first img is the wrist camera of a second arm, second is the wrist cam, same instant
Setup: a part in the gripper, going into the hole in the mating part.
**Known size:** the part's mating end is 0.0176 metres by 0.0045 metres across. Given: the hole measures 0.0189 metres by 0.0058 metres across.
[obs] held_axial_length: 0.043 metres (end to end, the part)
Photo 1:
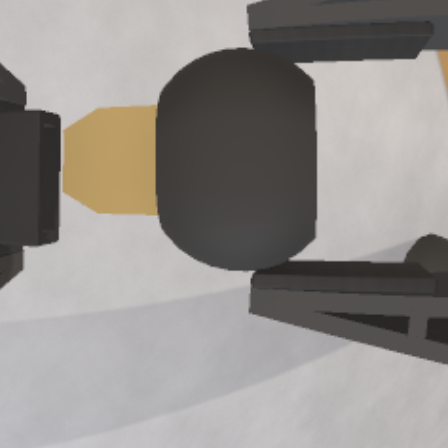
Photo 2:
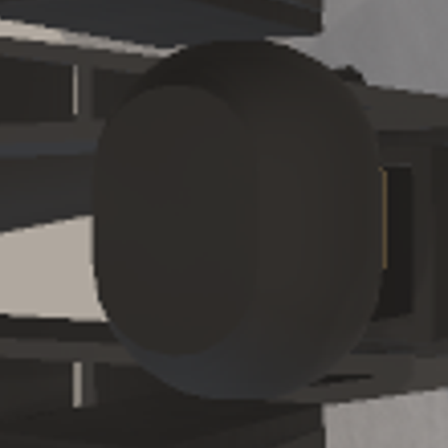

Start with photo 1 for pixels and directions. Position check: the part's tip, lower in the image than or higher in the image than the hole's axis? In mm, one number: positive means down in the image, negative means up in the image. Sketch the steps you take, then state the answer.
Leading end at [66, 161], hole at [50, 178]
Gap along the axis ≈ 3.3 mm
Pushed straight in, it lands at [48, 161]
Its miss has a component of 16.8 px up in the image
Scale that way ≈ 5.66 px/mm
Offset = 16.8 / 5.66 = 3.0 mm
Final answer: -3.0
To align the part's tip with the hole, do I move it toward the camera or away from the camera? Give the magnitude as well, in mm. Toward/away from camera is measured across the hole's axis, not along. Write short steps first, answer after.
Photo 1: leading end at [66, 161], hole at [50, 178]
Photo 2: leading end at [374, 219], hole at [390, 244]
Let g be the gap along the axis, d the offset away from photo 1's camera, and s the offset downward in photo 1
s ≈ -3.0 mm
In photo 1 it looks 2.8 mm out along the axis: 0.92 g + 0.39 d + 0.01 s = 2.8
In photo 2 it looks 1.6 mm out along the axis: 0.37 g - 0.93 d + 0.05 s = 1.6
Solving: g = 3.3 mm, d = -0.6 mm
Final answer: Away, 0.6 mm
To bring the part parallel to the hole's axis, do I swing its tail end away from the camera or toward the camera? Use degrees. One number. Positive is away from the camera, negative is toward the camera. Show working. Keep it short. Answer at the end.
If it were straight, the part would be seen about 69° from end-on
It's seen about 66° from end-on
Its tail end leans 69 - 66 = 3° toward the camera, so its leading end points away from the camera
Final answer: +3
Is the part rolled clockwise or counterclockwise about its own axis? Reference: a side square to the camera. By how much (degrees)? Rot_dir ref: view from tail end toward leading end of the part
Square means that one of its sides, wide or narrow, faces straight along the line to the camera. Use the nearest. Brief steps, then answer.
Across its leading end, its midline runs from [66, 192] to [66, 130]
Square to the camera, that would run from [66, 192] to [65, 130]
So it's rolled about 2° clockwise
Final answer: Clockwise, 2 degrees
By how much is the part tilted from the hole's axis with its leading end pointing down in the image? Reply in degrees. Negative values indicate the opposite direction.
0
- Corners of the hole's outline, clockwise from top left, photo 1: [44, 123], [56, 126], [55, 230], [42, 232]
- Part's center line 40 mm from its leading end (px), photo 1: [299, 159]
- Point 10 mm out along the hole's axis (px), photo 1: [103, 178]
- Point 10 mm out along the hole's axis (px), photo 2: [357, 246]
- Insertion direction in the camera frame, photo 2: [0.52, 0.00, 0.85]
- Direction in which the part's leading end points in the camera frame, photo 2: [0.56, 0.01, 0.83]
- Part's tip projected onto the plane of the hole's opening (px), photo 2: [385, 219]
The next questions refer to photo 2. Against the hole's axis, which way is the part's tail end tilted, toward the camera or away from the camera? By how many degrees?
Away, 2 degrees
